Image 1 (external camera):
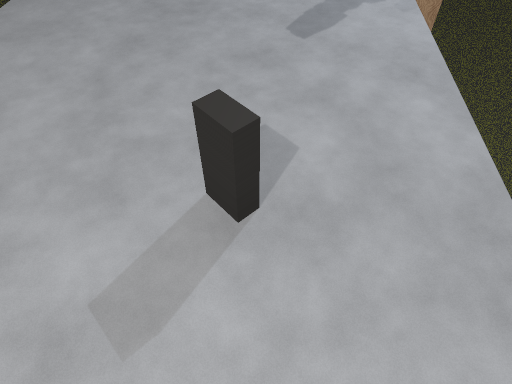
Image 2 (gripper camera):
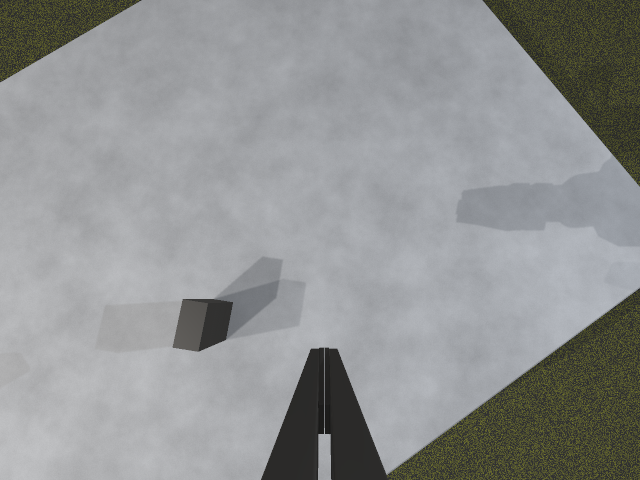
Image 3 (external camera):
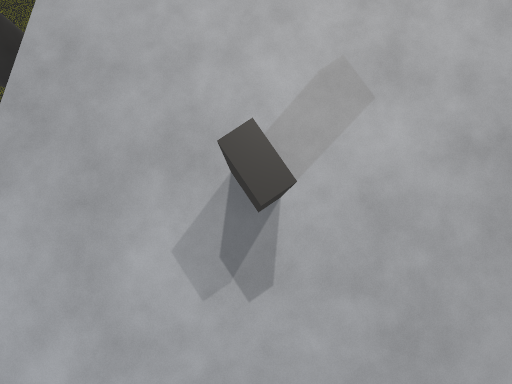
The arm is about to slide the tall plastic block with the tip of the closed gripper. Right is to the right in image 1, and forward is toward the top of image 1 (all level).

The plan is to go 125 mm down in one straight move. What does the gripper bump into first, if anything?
Nothing
